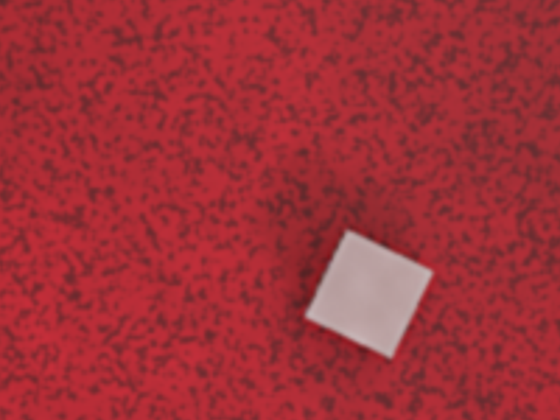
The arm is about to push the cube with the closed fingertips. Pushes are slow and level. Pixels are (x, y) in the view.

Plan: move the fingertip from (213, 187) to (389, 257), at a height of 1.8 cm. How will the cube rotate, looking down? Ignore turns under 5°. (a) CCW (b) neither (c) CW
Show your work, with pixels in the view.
In the view, it goes mostly right.
The center of mass is at (365, 294).
The push's line passes above the center of mass.
Pushing right, above the center of mass, turns it clockwise.
Answer: c
